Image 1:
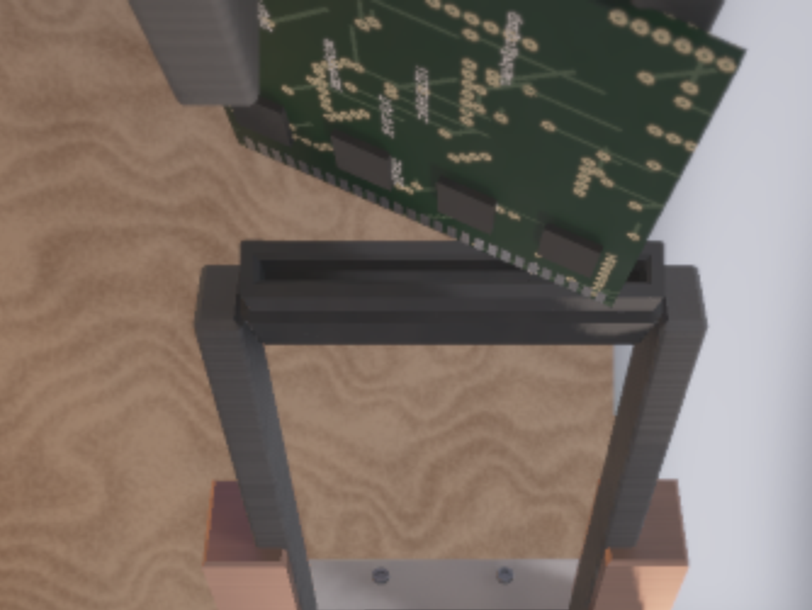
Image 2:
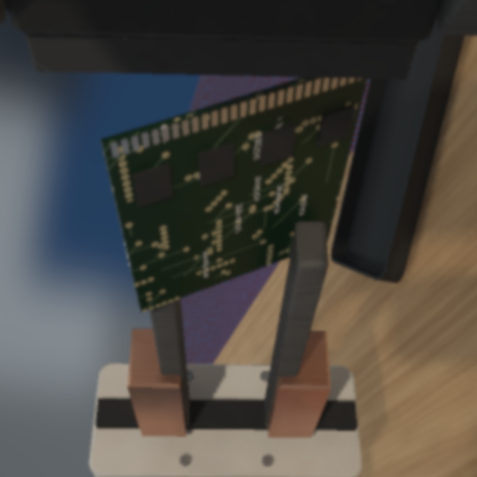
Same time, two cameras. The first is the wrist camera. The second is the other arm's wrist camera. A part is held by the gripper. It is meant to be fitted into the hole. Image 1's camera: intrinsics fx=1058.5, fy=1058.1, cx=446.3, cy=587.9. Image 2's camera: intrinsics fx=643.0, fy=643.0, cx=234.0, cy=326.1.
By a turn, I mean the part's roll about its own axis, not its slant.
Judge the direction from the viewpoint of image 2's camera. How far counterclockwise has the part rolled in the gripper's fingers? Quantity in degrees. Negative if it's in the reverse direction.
24
